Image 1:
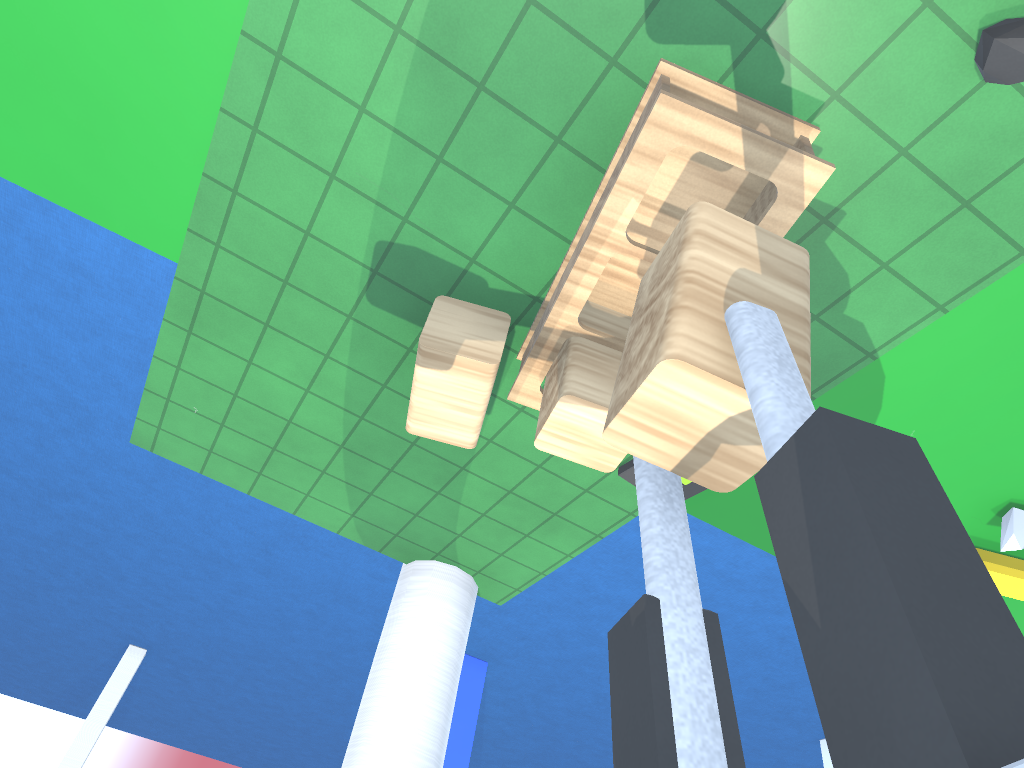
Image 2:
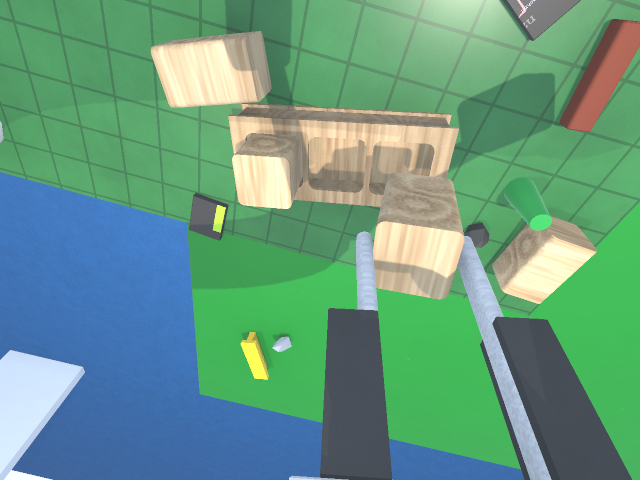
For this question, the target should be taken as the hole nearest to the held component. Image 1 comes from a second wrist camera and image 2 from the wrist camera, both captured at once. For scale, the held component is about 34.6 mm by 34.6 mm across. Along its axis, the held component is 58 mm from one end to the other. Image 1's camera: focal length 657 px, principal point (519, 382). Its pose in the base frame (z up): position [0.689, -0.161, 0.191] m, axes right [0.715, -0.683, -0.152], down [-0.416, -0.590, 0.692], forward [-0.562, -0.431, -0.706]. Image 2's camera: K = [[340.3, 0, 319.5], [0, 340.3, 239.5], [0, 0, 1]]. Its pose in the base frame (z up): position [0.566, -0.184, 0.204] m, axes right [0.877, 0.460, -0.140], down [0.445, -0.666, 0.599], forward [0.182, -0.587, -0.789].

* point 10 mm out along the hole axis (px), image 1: (699, 231)
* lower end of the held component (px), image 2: (415, 204)

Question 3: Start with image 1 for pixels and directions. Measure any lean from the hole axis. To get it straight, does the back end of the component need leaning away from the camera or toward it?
Toward the camera

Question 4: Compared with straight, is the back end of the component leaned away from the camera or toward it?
Away from the camera

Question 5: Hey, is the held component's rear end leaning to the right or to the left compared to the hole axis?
left

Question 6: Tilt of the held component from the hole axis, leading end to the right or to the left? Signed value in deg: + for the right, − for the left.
8
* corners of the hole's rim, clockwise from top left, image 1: (674, 140), (785, 187), (719, 279), (619, 239)
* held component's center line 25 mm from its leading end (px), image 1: (712, 332)

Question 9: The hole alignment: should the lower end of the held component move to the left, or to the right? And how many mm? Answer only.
left, 4.6 mm

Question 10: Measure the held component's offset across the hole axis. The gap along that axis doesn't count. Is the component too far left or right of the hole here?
right
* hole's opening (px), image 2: (400, 170)
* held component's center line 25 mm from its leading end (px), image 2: (414, 225)
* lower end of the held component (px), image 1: (719, 271)
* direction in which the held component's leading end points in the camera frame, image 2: [0.25, -0.51, 0.83]

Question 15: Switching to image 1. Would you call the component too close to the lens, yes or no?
Yes

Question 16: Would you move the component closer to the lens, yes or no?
No
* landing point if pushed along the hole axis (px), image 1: (712, 199)
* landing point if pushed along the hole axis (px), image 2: (410, 172)
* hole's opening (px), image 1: (698, 214)
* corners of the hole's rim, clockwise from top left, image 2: (373, 140), (436, 144), (424, 198), (368, 193)
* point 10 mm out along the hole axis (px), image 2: (400, 177)
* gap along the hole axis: 40.3 mm
